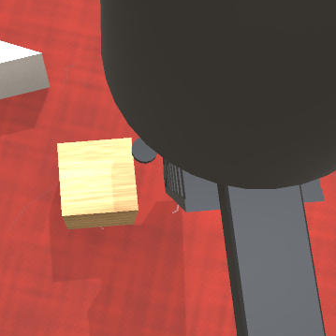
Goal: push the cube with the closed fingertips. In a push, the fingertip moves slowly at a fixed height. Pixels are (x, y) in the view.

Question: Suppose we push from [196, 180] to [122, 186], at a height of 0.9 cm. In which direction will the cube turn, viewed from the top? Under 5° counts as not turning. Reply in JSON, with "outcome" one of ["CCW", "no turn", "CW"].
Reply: {"outcome": "no turn"}
